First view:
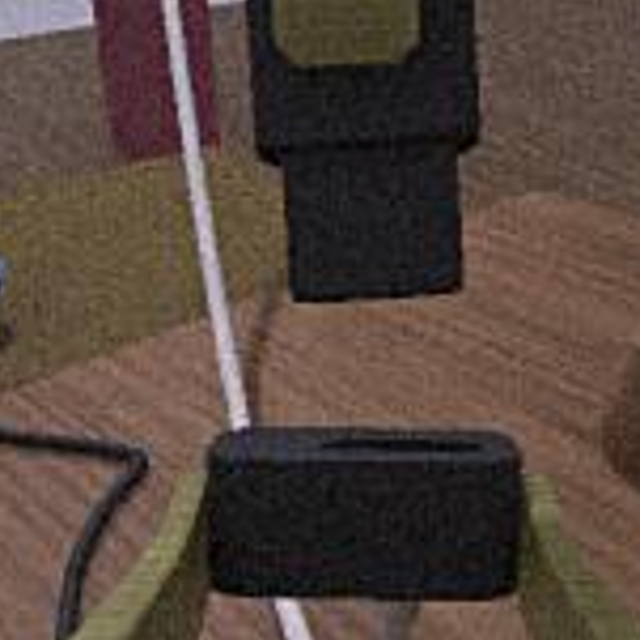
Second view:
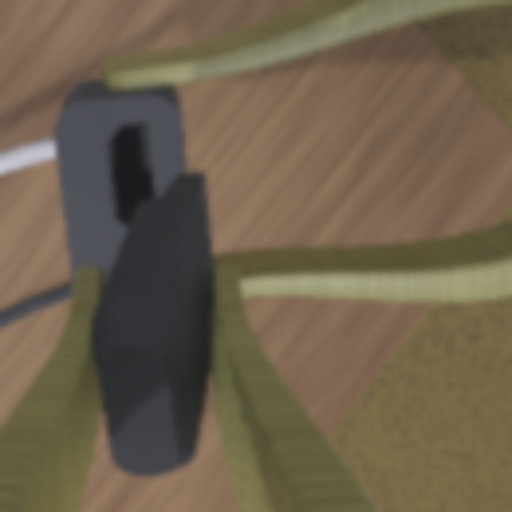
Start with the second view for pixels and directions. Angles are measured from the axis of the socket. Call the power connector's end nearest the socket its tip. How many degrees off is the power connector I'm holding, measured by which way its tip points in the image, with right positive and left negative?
8.4°
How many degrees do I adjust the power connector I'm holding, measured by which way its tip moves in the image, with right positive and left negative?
-8.4°
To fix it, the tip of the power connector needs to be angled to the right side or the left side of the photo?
It needs to be angled to the left side.
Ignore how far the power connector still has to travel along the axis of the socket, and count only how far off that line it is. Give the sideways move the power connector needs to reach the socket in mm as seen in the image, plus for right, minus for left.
-11 mm
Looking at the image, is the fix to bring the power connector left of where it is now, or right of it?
The fix is to bring it left.
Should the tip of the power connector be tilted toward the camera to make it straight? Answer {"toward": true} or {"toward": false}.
{"toward": false}
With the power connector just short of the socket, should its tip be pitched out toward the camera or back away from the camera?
Back away from the camera
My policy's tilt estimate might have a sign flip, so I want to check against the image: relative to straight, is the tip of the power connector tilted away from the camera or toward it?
The tip is tilted toward the camera.
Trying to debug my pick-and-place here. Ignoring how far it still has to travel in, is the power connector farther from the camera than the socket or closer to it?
Farther
